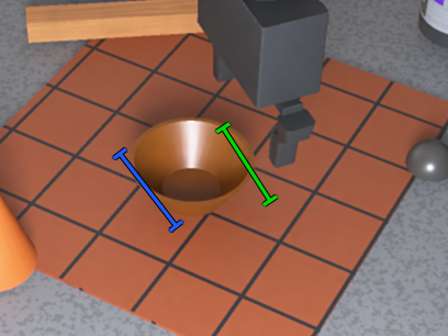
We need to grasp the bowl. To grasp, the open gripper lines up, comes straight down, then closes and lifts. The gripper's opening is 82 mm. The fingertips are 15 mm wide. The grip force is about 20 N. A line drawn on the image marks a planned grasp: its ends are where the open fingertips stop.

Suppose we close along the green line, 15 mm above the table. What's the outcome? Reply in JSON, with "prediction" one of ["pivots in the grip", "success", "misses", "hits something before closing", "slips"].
{"prediction": "slips"}
